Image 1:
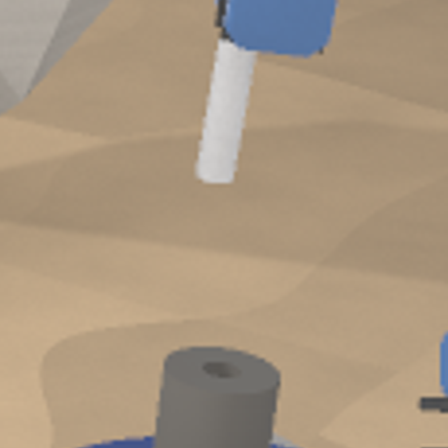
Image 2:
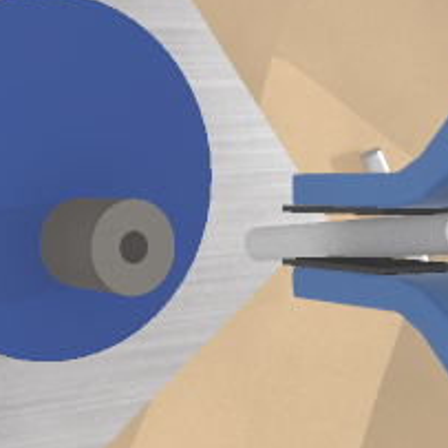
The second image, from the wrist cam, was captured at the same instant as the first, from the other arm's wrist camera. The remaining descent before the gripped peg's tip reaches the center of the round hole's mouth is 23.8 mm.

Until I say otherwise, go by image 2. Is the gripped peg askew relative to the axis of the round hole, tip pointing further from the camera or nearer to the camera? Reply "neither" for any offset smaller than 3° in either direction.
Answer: neither
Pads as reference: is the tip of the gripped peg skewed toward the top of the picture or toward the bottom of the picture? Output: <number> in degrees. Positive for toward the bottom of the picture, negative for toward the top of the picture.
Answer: 4
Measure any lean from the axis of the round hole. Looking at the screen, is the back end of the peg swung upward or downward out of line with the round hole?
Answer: upward
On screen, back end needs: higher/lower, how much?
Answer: Lower, 4°
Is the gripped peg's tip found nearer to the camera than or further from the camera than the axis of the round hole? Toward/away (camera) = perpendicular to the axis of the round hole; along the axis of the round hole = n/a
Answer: further
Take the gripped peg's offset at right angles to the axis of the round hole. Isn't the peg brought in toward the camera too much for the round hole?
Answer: No
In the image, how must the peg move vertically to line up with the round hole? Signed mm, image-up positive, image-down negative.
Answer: -1.8 mm
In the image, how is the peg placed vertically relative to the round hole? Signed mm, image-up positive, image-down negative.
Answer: +1.8 mm
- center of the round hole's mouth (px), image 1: (222, 369)
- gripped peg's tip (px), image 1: (214, 175)
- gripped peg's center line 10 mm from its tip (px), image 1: (229, 92)
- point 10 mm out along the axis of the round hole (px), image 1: (233, 289)
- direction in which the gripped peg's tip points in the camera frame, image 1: [-0.13, 0.90, 0.42]
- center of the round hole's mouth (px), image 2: (133, 247)
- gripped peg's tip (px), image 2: (258, 244)
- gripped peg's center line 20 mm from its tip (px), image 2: (364, 238)
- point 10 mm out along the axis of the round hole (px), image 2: (171, 250)
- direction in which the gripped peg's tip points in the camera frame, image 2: [-0.44, 0.10, 0.89]
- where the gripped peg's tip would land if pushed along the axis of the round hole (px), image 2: (158, 236)
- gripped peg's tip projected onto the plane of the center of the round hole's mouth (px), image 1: (188, 371)
